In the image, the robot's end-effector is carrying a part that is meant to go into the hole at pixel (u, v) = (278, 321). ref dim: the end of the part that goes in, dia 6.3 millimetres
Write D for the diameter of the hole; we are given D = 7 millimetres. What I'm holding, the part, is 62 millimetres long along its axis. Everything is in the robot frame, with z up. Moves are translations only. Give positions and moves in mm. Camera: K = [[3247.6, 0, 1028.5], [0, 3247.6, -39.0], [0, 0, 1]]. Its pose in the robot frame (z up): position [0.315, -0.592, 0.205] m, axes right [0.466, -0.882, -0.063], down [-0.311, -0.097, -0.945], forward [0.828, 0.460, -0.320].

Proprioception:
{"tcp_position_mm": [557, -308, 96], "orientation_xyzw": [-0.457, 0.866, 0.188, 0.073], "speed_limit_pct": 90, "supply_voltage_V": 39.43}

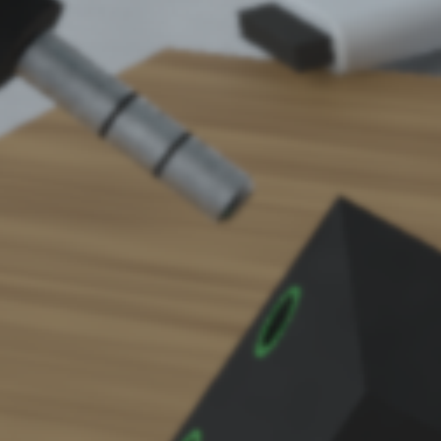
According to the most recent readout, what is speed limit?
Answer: 90%

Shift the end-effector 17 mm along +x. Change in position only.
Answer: [17, 0, 0]
